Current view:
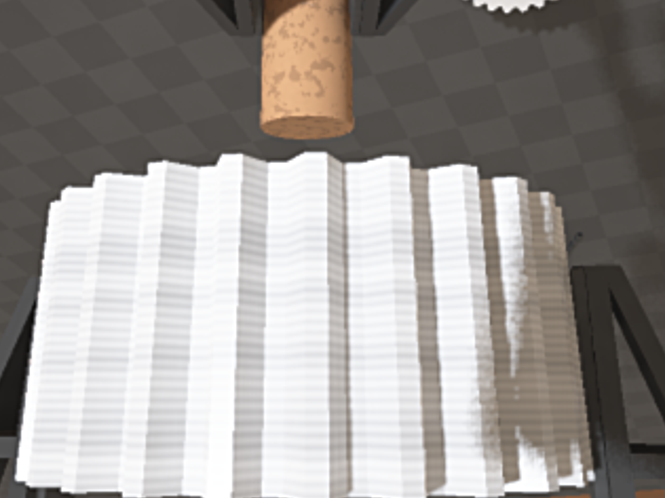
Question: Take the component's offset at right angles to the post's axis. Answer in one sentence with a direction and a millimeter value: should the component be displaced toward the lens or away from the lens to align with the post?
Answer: It should be displaced 12.6 mm away from the lens.
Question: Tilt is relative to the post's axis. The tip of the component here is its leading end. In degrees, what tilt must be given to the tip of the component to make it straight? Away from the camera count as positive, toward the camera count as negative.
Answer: -4°
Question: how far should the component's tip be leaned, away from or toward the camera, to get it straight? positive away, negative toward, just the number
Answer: -4°
